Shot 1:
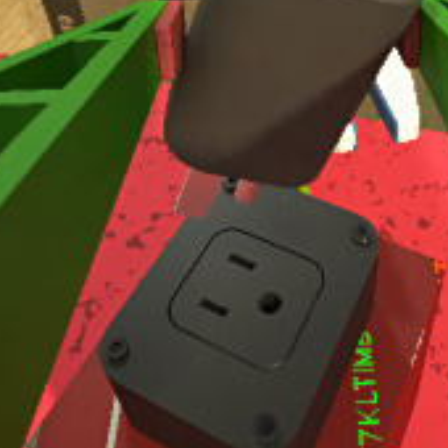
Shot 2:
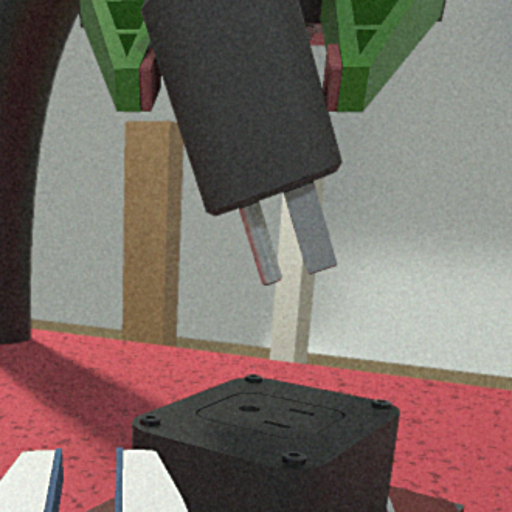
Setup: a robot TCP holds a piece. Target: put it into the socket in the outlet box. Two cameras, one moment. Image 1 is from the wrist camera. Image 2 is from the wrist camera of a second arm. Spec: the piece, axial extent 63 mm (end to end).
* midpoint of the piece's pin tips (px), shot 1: [217, 191]
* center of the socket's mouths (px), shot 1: [247, 292]
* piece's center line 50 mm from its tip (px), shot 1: [302, 2]
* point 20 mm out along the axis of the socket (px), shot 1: [240, 244]
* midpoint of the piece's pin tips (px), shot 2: [298, 274]
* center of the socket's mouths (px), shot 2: [270, 413]
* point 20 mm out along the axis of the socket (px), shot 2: [276, 333]
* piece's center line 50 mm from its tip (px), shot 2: [229, 45]
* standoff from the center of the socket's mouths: 34 mm
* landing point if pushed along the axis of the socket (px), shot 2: [285, 418]
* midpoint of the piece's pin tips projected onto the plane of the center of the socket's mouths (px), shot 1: [232, 281]
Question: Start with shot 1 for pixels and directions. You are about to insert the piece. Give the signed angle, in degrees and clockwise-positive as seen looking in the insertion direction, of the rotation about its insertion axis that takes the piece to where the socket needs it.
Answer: +28°
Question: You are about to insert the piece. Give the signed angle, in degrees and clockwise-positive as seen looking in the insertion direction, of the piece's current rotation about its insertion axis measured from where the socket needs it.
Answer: -28°
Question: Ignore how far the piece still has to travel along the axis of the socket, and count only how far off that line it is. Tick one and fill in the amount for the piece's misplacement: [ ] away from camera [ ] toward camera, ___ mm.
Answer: Away from camera, 4 mm
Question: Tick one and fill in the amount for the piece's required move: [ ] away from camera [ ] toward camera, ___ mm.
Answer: Toward camera, 4 mm
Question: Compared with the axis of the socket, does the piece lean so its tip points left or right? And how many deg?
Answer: left, 21 degrees
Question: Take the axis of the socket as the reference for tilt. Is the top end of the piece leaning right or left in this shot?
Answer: Right.
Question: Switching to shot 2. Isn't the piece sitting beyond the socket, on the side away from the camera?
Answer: No
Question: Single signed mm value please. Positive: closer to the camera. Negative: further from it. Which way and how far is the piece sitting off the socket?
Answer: 3
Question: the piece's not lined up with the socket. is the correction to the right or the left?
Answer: to the left
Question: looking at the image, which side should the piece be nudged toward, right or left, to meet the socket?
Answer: left
